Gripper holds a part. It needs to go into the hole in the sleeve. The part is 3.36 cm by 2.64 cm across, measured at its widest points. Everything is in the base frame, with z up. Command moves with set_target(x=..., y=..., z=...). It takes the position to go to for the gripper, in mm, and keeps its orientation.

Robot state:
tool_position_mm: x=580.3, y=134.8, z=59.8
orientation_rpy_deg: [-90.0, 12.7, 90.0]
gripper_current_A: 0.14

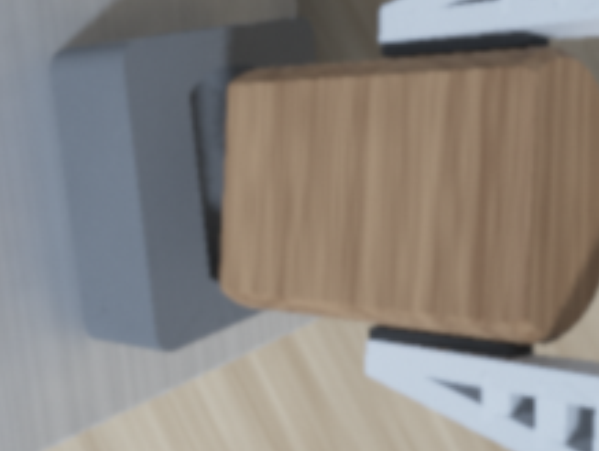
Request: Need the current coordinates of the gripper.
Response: x=580.3, y=134.8, z=59.8
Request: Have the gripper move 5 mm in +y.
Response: set_target(x=580.3, y=139.8, z=59.8)
